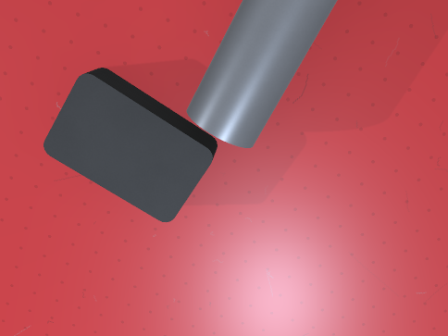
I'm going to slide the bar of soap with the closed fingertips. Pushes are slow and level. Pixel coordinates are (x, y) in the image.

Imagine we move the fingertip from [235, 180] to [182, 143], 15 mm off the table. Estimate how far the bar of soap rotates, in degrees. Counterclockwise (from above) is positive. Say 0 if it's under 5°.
17
